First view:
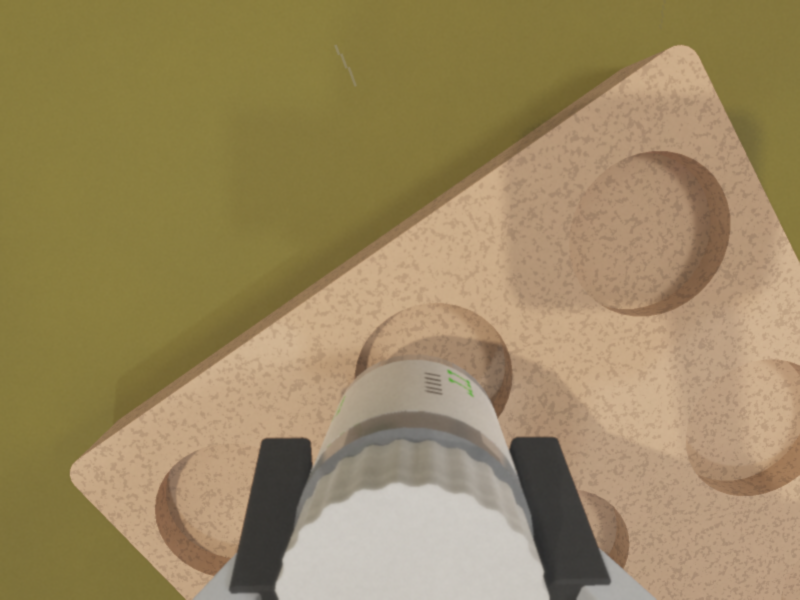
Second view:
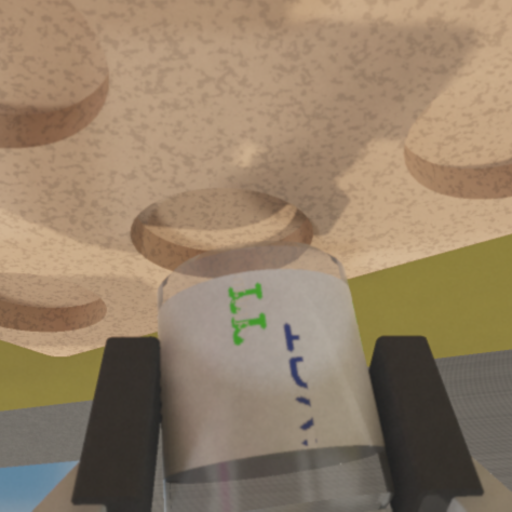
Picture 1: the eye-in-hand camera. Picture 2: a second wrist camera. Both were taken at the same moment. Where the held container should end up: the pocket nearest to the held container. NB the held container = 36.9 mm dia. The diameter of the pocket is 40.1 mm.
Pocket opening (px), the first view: (434, 380)
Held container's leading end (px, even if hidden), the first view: (415, 429)
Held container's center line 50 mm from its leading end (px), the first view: (411, 584)
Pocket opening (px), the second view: (222, 239)
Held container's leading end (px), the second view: (250, 278)
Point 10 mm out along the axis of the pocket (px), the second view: (222, 280)
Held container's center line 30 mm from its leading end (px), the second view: (271, 441)
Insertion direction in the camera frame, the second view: [-0.03, -0.82, 0.56]
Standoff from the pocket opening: 13 mm
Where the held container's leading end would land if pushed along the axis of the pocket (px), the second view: (249, 223)
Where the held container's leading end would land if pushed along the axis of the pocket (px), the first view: (410, 405)

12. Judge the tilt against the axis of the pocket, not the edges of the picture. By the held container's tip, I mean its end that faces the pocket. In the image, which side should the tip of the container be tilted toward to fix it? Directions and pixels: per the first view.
Left

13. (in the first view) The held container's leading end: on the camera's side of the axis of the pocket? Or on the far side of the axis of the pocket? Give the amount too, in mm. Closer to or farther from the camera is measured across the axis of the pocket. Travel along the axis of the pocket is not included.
Far side, 5 mm

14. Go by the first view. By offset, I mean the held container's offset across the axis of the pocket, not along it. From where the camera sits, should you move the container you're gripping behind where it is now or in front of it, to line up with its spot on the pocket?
In front

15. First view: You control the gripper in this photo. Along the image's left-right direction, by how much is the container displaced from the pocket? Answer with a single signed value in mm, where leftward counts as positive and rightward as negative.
+7 mm

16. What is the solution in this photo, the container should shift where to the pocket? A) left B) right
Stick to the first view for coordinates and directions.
B

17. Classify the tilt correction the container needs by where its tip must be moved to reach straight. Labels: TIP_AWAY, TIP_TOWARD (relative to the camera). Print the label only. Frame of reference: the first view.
TIP_TOWARD

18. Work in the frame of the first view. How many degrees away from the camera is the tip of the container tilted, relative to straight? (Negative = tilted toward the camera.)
4°

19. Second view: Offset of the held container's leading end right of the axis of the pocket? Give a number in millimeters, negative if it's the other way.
6

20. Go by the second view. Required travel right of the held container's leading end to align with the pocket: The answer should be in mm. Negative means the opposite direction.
-6
